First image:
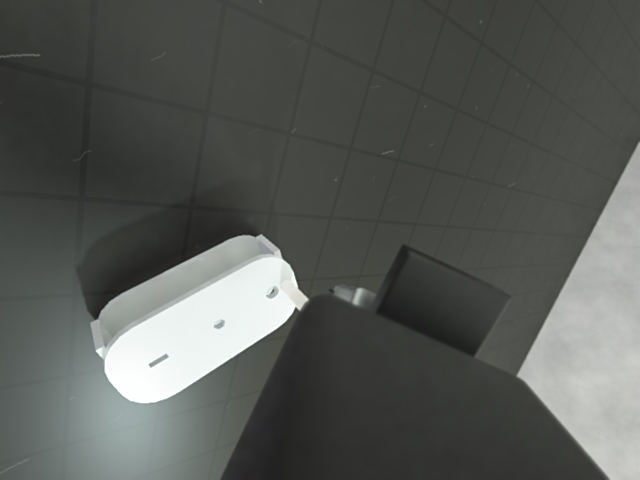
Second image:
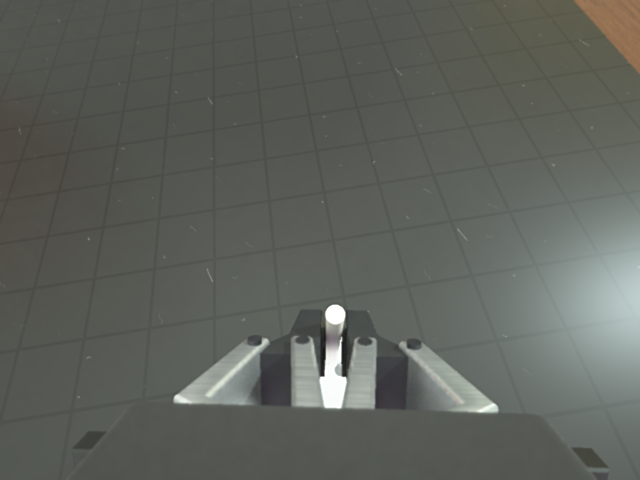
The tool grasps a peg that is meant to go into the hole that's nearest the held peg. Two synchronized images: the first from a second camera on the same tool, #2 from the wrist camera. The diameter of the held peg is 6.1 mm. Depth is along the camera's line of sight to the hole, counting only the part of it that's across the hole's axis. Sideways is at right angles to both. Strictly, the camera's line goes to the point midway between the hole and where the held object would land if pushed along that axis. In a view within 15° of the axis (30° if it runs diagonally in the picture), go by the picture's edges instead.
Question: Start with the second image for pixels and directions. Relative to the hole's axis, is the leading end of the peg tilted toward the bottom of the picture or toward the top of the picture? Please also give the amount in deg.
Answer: Down, 1 degree

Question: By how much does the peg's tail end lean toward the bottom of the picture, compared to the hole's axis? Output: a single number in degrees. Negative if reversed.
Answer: -1

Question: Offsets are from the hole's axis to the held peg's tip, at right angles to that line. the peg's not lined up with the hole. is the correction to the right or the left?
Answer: to the right

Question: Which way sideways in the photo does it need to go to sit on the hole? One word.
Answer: right

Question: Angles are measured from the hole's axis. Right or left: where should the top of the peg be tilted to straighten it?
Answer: left

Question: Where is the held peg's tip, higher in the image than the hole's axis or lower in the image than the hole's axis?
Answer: Higher

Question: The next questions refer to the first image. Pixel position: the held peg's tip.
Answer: [285, 285]

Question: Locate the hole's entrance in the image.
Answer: [272, 292]

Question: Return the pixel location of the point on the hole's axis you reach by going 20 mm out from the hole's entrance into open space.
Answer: [295, 316]

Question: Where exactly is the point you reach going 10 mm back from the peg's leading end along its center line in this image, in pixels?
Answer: [296, 297]

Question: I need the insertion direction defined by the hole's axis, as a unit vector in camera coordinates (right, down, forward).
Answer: [-0.57, -0.39, 0.72]

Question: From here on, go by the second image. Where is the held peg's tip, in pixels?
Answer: [331, 357]

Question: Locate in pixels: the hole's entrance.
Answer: [341, 369]

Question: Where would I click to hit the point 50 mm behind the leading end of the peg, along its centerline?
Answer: [334, 328]

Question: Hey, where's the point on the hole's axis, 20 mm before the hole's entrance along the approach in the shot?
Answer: [340, 361]

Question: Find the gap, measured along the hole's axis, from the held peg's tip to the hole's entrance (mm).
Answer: 0.3 mm

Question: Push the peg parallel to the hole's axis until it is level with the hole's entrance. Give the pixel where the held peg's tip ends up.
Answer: [331, 357]

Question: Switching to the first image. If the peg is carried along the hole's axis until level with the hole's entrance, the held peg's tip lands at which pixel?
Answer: [285, 284]

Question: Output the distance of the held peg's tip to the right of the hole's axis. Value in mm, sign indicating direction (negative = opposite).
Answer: 6.6

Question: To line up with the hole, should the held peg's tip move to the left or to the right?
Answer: Left
